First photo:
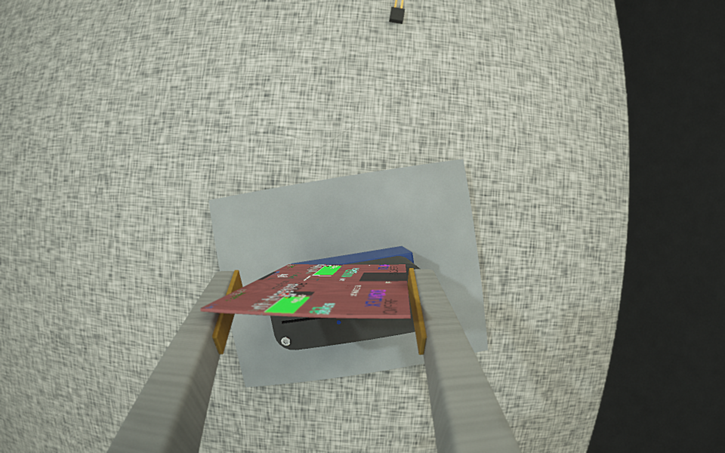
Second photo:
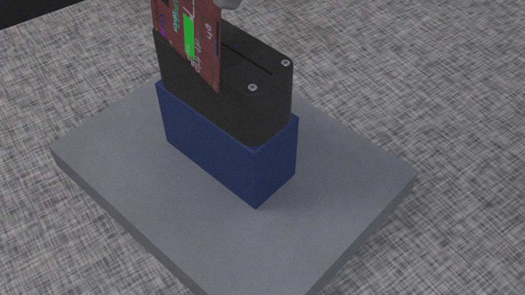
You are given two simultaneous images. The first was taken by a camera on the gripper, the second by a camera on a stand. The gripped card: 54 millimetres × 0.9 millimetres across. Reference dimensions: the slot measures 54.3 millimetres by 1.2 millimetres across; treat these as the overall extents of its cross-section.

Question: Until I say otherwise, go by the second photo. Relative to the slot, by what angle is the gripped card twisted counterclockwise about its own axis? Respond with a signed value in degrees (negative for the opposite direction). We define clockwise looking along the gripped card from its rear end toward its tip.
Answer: -8

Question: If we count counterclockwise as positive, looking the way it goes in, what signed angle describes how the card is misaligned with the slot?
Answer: -8°

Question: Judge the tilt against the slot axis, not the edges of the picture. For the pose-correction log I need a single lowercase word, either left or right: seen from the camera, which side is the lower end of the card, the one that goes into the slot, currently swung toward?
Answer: left

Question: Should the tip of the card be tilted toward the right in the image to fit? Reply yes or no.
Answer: yes

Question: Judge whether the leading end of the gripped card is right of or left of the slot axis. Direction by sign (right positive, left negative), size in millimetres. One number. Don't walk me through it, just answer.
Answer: -23.0

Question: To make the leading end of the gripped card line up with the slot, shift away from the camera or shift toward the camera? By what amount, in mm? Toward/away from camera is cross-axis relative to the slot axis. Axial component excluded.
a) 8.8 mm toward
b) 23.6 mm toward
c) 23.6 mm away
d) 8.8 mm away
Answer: d

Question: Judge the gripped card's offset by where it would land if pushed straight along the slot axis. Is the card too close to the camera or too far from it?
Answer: Too close

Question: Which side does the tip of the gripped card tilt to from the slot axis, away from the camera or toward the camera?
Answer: Away

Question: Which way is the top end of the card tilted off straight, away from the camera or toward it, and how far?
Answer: Toward the camera, 5 degrees
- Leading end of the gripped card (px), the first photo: (345, 265)
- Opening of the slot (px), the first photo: (337, 314)
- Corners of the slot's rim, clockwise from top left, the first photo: (284, 321), (391, 304), (391, 307), (284, 323)
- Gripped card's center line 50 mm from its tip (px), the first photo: (325, 286)
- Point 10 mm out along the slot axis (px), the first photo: (336, 320)
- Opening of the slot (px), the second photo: (231, 49)
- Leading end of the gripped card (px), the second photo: (184, 57)
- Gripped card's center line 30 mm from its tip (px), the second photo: (182, 7)
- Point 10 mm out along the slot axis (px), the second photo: (230, 33)
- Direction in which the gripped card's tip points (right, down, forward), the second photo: [-0.08, 0.58, 0.81]
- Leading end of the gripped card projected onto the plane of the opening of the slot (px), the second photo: (185, 65)
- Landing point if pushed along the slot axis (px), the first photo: (346, 264)

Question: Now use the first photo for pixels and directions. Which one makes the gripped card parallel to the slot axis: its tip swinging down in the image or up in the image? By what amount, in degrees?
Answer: Down, 1 deg

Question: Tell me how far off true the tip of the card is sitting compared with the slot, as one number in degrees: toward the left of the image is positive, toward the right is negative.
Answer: -7°
